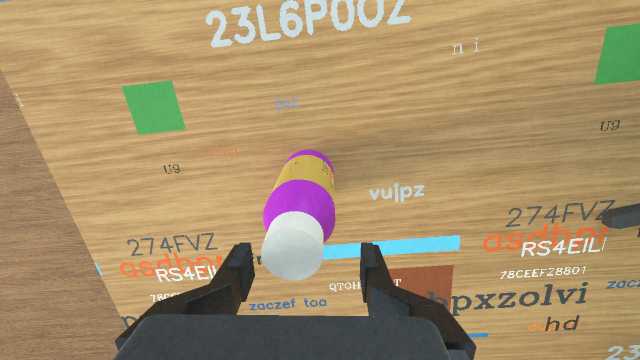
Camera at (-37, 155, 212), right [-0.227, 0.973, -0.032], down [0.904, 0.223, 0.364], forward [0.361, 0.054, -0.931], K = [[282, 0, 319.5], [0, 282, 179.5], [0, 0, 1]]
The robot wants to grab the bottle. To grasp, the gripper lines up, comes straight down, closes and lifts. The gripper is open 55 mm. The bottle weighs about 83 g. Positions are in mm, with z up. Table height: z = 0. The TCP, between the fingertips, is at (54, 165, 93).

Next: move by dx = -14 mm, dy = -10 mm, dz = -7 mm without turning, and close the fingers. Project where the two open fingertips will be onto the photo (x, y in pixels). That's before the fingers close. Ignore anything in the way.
(240, 224) and (346, 224)

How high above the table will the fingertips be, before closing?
85 mm

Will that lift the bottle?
Yes

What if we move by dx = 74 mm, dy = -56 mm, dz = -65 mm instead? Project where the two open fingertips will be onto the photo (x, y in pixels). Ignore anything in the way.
(192, 268) and (259, 269)

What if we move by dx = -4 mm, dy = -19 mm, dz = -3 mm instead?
(220, 242) and (326, 242)

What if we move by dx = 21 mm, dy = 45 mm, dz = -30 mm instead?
(327, 270) and (413, 270)

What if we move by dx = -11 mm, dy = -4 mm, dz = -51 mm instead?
(268, 196) and (351, 196)
